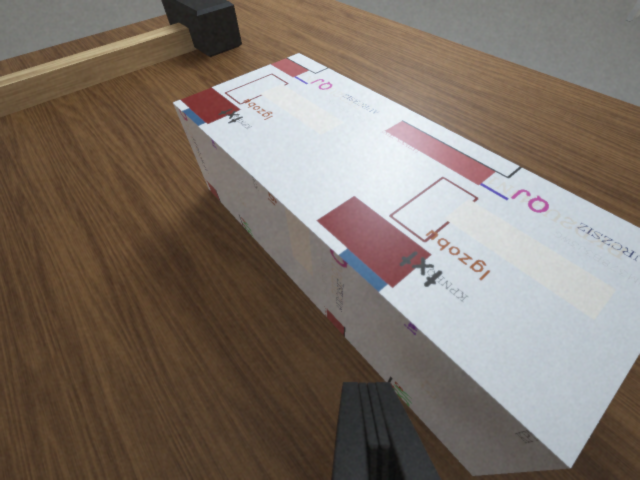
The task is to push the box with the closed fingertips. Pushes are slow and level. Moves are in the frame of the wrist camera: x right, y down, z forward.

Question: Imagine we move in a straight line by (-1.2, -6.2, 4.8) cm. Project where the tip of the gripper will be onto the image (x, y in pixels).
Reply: (323, 217)

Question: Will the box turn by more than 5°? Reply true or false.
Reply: false

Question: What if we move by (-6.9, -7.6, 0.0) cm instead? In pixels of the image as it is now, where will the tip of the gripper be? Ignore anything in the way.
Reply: (128, 157)

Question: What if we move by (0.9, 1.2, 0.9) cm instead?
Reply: (391, 443)
